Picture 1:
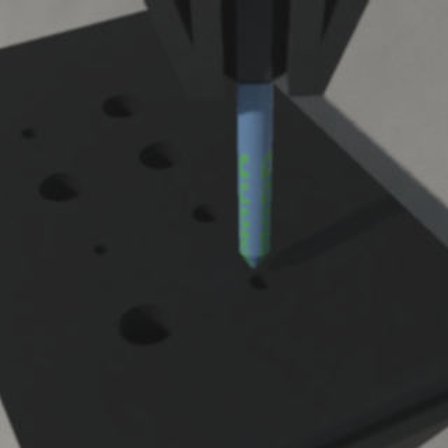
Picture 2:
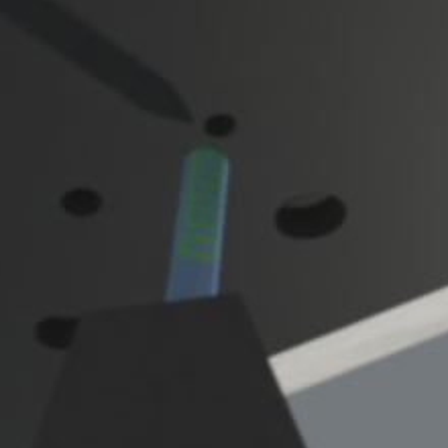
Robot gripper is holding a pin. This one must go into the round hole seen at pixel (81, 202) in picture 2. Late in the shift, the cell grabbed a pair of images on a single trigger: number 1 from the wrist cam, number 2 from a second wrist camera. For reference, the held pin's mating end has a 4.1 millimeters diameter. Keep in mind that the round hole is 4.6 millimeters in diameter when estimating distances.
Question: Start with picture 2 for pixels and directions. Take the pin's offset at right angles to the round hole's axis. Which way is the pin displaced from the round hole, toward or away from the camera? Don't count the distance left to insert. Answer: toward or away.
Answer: toward
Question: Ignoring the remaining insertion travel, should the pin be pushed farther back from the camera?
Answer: Yes.
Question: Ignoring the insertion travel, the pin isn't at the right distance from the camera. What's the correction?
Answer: Move it farther from the camera.
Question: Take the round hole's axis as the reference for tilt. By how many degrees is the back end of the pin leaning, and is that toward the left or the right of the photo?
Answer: 10.5°, toward the left.
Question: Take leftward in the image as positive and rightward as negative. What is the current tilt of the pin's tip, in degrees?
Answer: -10.5°
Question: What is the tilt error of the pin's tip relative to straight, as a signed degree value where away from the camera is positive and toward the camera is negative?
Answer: -1.9°
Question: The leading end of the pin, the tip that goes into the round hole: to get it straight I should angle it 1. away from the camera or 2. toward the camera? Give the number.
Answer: 1
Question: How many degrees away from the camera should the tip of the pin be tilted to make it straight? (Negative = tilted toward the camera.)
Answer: 1.9°
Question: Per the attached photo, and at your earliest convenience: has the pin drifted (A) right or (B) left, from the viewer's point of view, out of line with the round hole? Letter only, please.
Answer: A
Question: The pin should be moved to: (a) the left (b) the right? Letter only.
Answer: a
